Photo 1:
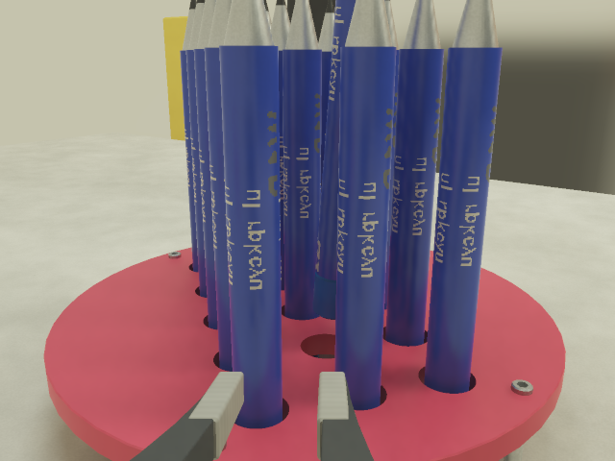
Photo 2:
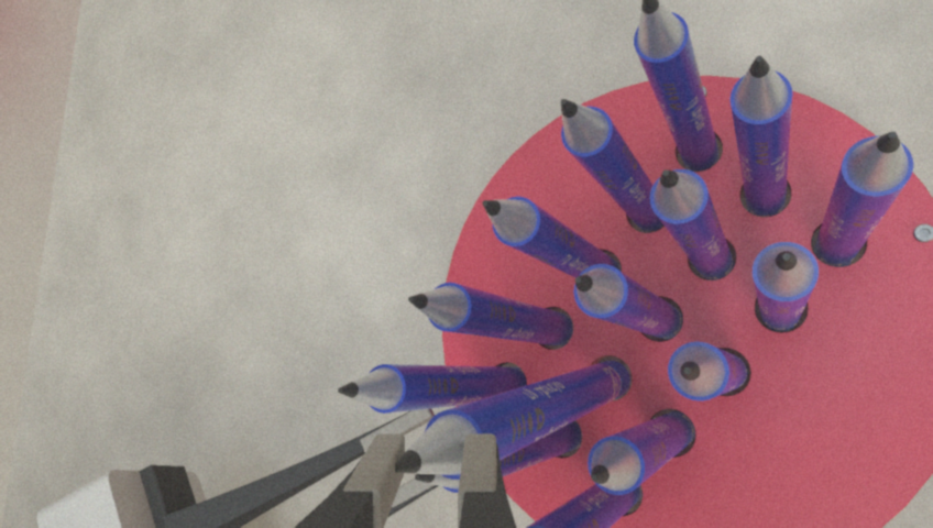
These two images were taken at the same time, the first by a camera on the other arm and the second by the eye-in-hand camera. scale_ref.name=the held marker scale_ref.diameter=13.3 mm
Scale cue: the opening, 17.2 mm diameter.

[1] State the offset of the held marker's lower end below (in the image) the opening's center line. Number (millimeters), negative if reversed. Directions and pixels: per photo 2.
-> +0.2
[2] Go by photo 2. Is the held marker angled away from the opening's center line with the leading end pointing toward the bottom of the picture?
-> No
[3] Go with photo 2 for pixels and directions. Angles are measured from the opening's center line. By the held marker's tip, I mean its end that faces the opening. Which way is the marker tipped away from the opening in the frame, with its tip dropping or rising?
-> rising
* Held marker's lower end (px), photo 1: (332, 311)
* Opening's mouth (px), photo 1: (325, 345)
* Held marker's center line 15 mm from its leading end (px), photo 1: (335, 270)
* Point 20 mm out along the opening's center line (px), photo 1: (326, 290)
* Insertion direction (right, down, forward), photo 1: [0.00, 0.96, 0.29]
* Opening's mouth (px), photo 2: (609, 378)
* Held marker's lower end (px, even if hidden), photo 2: (612, 378)
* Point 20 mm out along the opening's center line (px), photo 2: (596, 378)
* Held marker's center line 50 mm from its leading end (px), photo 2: (571, 395)
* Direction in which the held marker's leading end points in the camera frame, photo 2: [0.43, 0.05, 0.90]
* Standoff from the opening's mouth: 11.4 mm
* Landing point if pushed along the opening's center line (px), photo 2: (618, 378)
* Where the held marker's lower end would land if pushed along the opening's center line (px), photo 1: (331, 341)
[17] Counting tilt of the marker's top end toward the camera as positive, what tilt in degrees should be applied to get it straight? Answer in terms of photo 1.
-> -4°
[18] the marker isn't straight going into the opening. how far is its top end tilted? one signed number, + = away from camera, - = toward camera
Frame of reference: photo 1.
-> -4°
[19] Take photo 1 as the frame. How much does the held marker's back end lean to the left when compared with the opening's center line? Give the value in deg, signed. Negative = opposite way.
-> -4
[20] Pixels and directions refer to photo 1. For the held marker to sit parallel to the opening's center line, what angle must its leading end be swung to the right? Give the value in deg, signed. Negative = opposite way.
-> +4
